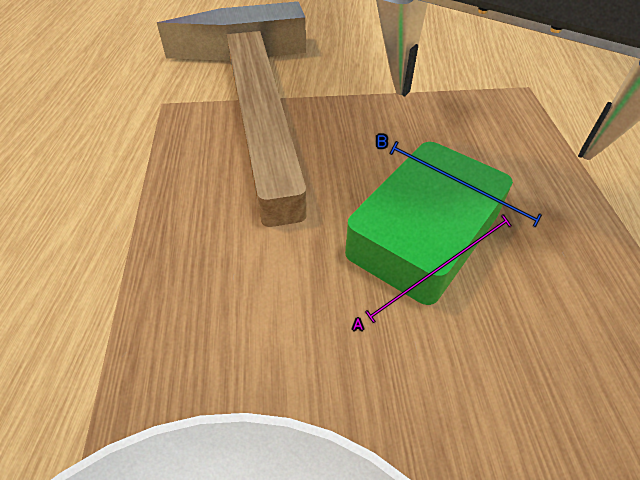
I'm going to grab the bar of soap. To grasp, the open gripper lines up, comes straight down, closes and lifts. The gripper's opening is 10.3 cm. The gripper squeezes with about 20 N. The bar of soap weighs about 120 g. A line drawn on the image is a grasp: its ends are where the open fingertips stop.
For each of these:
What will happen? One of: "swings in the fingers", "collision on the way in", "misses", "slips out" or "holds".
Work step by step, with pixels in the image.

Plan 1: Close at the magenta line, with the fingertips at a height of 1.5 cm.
Open fingertips: [370, 316] and [506, 220]
Way in: clear.
The fingers overlap it by 1.1 cm from their tips.
They meet a corner or a slope.
That's too steep for friction to hold.
Answer: slips out
